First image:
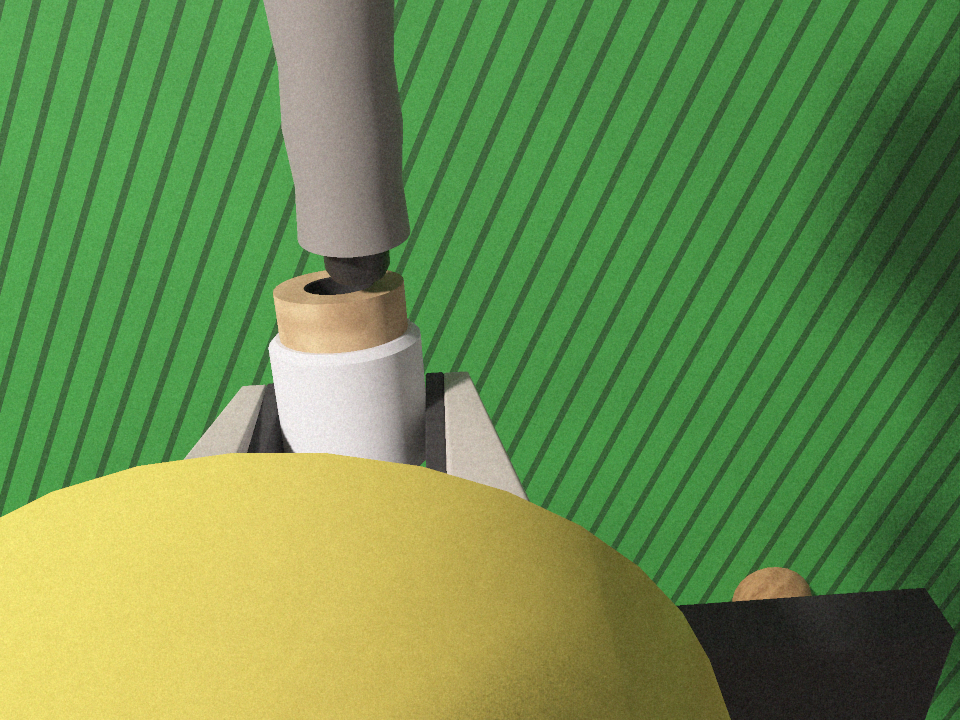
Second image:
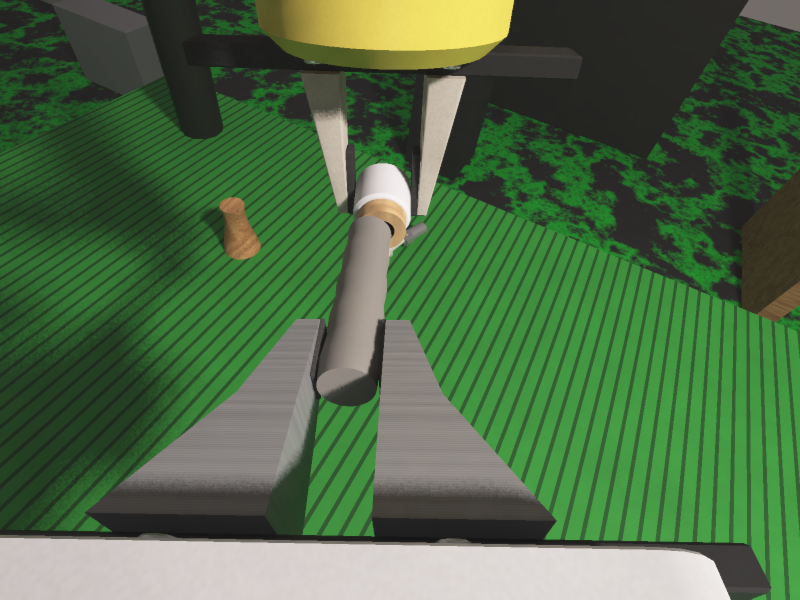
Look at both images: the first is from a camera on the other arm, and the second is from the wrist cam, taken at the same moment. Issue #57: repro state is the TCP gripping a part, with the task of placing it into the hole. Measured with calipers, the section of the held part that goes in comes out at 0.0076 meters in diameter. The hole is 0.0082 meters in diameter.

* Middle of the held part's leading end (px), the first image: (358, 273)
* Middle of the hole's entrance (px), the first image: (339, 284)
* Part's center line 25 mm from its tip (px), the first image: (335, 50)
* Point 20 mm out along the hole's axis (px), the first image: (318, 115)
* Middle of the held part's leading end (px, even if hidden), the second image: (371, 226)
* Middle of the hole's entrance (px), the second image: (380, 231)
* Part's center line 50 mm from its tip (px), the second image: (353, 344)
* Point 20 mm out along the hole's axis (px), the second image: (378, 277)
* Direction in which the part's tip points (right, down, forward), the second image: [0.03, -0.64, 0.77]
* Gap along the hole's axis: 2.2 mm
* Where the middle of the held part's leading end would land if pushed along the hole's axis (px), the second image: (371, 221)
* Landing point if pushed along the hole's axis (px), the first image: (360, 291)
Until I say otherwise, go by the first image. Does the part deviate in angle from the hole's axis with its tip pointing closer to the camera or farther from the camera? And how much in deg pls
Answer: Farther, 11 degrees
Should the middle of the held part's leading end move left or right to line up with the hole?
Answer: Left
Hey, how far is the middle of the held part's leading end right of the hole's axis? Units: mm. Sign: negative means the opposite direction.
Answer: 2.5
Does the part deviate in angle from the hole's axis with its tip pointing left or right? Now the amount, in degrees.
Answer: 0 degrees
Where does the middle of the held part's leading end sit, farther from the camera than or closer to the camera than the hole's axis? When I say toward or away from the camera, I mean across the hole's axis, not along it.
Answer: Closer
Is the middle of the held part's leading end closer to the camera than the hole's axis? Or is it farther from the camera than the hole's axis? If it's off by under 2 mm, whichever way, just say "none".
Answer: Closer
